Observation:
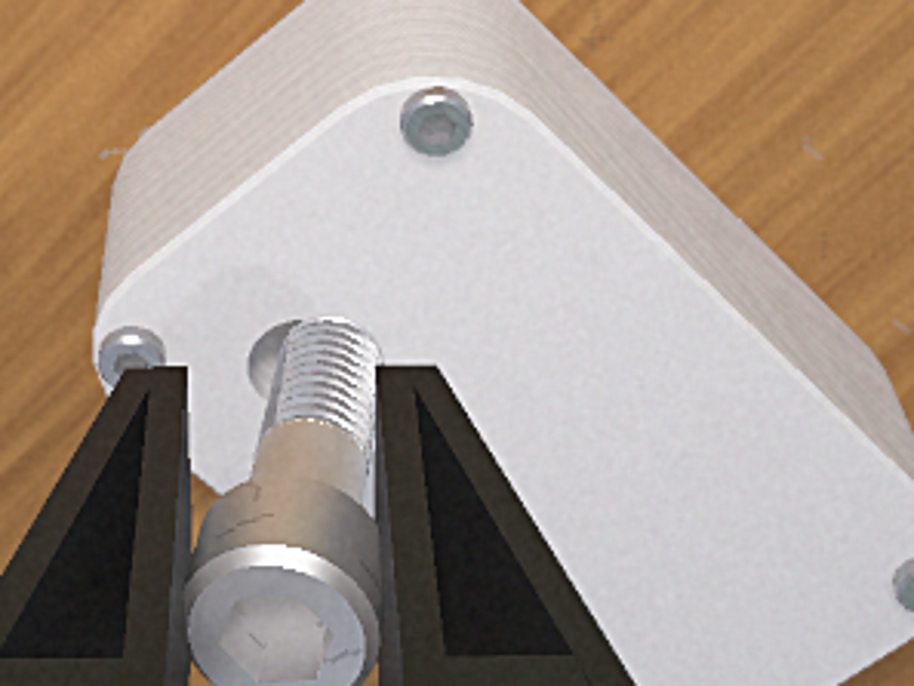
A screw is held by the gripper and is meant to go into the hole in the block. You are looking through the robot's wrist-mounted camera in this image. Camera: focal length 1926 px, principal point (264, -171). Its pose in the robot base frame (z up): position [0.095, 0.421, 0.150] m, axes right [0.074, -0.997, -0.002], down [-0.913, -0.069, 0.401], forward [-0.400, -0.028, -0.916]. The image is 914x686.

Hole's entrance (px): (304, 366)
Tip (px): (332, 358)
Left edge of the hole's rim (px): (247, 368)
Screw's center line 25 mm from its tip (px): (286, 587)
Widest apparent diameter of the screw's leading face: 103 px
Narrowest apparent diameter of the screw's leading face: 87 px

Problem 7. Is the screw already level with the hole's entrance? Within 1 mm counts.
No
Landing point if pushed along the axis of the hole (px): (328, 262)

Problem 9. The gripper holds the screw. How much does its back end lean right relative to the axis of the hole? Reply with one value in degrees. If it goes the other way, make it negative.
-8

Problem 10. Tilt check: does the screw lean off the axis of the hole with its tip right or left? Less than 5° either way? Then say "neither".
Right

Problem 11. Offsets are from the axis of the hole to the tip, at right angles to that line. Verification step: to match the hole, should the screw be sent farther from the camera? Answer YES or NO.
YES

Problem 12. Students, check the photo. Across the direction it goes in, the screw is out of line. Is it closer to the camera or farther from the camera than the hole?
Closer

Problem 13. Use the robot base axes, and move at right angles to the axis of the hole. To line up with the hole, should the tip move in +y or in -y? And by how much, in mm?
+y, 1 mm

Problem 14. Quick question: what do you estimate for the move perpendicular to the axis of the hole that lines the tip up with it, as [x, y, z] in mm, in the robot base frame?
[-10.5, 1.0, 0.0]

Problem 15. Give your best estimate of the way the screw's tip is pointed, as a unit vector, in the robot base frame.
[-0.08, -0.15, -0.99]

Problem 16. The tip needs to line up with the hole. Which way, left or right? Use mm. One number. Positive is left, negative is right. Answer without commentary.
2

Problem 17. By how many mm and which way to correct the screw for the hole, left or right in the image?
2 mm left

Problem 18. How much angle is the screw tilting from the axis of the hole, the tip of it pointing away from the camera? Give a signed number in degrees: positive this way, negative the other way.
5

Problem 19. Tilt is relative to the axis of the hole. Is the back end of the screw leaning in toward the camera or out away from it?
toward
